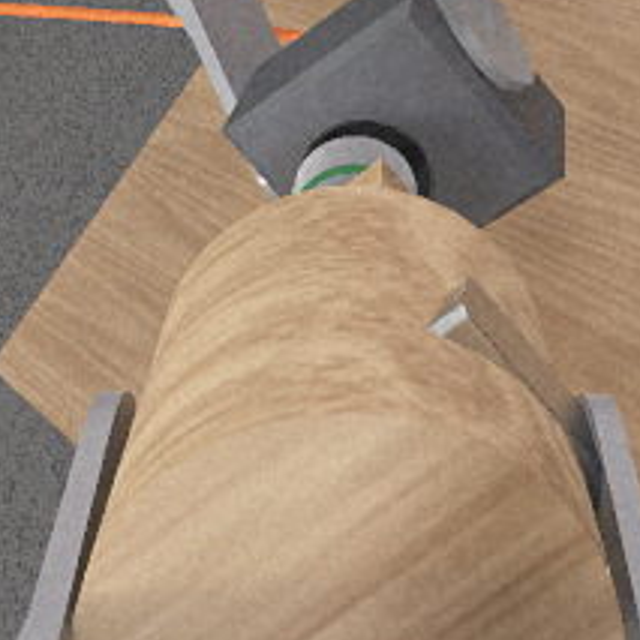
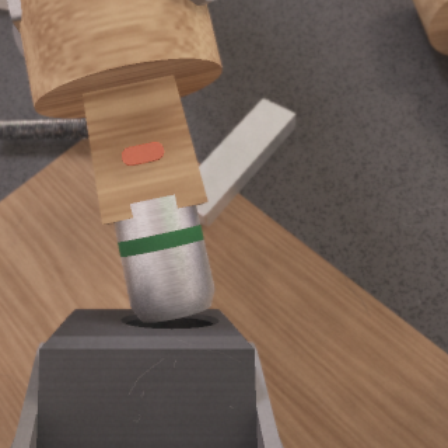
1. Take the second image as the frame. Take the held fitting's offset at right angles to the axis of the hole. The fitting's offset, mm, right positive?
1 mm

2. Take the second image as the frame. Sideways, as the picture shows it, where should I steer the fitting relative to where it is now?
Further left

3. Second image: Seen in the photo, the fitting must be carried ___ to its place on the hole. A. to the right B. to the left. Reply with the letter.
B

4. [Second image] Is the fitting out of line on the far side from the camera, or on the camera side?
On the camera side, 1 mm.

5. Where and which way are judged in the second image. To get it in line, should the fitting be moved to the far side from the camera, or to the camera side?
To the far side from the camera, 1 mm.

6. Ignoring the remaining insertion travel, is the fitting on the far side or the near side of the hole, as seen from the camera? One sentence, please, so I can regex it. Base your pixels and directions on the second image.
It is on the near side.

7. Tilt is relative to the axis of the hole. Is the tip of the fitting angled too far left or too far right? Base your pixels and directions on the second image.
Too far right
